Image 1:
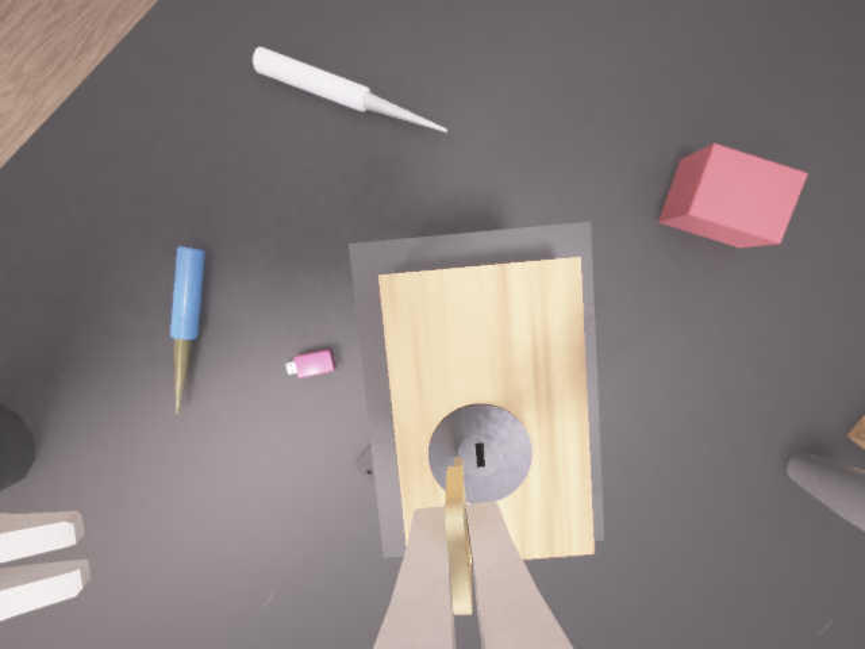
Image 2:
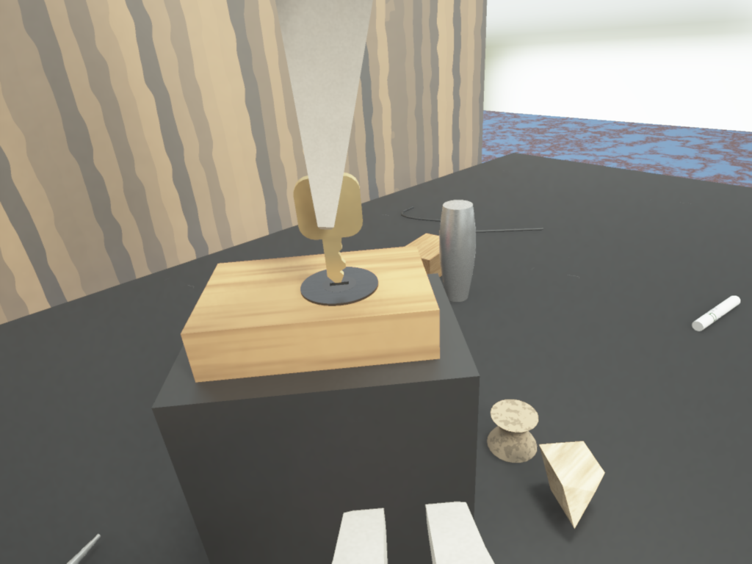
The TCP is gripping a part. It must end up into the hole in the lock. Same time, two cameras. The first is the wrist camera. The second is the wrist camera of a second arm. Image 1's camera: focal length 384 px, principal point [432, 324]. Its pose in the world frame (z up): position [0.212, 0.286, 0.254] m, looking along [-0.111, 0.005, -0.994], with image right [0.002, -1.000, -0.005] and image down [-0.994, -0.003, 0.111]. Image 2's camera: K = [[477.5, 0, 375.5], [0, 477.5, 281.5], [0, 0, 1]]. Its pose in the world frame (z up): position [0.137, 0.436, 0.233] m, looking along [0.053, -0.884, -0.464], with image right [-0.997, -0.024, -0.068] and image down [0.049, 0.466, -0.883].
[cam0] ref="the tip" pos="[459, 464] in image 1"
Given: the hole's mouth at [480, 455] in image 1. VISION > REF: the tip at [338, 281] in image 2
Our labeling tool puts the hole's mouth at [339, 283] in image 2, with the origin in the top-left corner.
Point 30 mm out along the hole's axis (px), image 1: [496, 517]
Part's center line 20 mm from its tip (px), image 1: [459, 505]
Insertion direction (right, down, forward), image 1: [0.00, -0.11, 0.99]
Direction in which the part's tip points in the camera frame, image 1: [0.07, -0.12, 0.99]
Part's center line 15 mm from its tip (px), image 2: [333, 245]
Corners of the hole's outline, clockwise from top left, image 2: [329, 283], [348, 281], [348, 284], [329, 286]
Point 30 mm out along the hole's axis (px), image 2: [330, 210]
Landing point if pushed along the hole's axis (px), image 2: [339, 291]
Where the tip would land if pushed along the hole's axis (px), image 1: [458, 456]
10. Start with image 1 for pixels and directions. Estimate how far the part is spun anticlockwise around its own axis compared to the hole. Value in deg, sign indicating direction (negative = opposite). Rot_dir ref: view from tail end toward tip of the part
0
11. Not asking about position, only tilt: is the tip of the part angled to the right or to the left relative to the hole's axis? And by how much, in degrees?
4 deg right
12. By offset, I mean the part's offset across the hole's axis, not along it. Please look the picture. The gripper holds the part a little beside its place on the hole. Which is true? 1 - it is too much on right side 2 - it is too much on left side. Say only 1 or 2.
2
